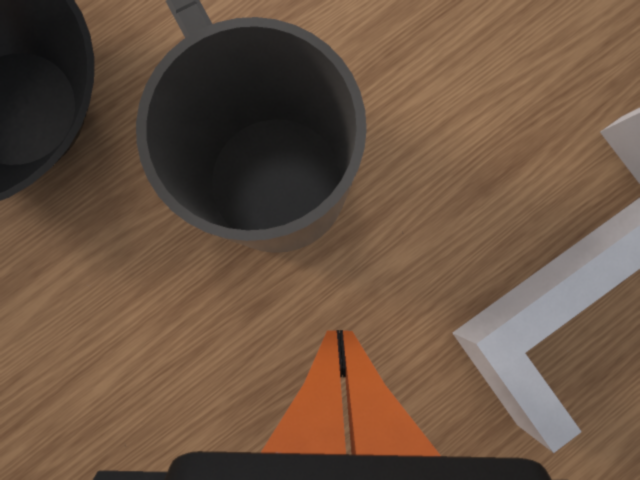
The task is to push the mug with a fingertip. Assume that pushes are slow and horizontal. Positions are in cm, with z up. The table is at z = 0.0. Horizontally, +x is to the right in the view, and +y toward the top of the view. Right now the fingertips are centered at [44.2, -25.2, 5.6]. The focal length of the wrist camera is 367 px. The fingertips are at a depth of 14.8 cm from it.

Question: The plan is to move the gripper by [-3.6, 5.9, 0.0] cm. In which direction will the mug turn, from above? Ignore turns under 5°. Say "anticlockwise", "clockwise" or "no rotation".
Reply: clockwise

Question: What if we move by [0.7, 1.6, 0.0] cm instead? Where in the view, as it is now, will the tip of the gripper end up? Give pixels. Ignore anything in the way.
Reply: [355, 295]

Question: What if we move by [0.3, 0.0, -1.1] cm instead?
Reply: [344, 329]

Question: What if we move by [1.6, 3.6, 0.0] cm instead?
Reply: [378, 245]

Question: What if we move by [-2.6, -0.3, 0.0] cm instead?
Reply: [274, 341]
